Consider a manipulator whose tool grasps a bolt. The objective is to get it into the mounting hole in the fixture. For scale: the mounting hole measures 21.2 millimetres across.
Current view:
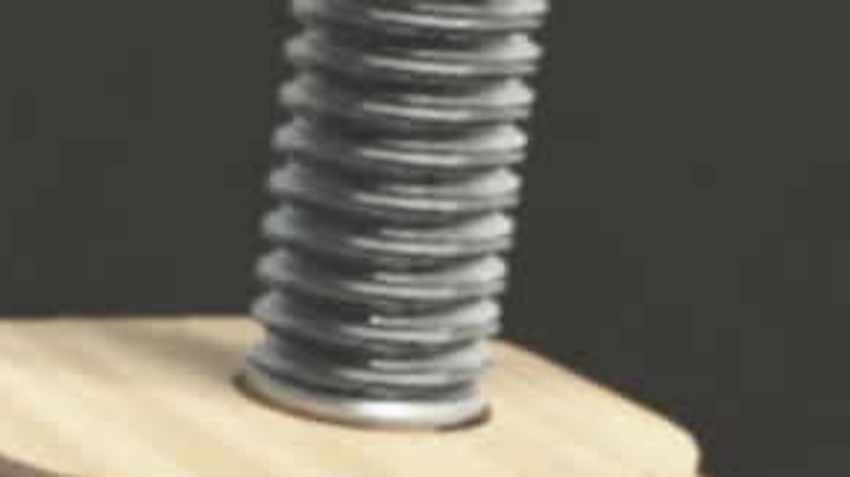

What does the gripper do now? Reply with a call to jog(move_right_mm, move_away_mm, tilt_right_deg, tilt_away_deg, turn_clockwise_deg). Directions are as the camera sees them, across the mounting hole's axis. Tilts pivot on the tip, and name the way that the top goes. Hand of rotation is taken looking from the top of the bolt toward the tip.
jog(-0.1, 0.0, 0, 0, 0)
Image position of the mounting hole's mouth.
(361, 396)
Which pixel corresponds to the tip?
(363, 395)
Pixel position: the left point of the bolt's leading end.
(251, 380)
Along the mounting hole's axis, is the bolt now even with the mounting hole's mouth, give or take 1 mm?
Yes
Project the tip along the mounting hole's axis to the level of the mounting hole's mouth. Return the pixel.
(363, 396)
